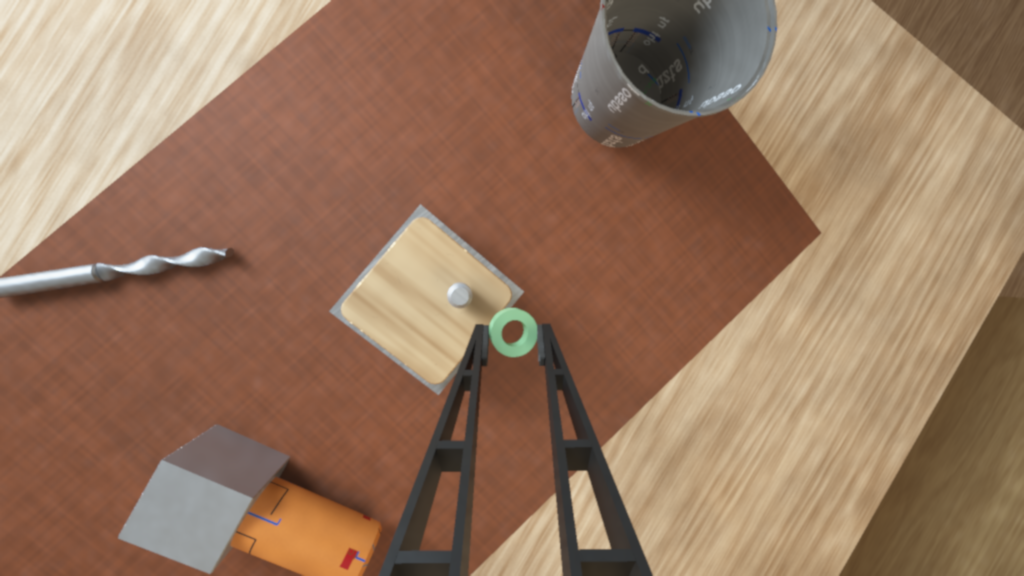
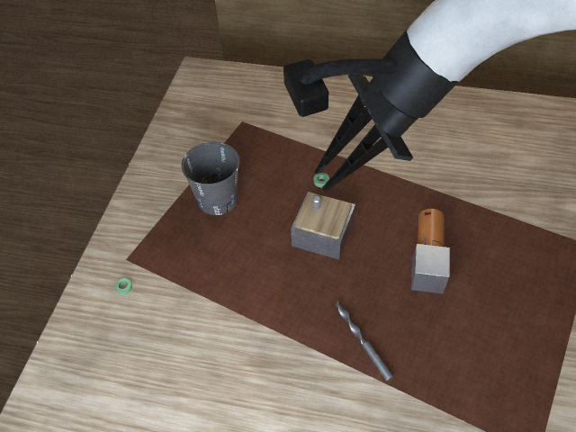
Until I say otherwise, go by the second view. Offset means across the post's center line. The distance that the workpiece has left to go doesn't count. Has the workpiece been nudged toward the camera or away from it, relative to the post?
Away from it
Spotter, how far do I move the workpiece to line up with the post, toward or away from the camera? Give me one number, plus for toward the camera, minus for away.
+24.2 mm
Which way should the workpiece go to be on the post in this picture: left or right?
left
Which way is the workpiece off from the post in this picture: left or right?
right
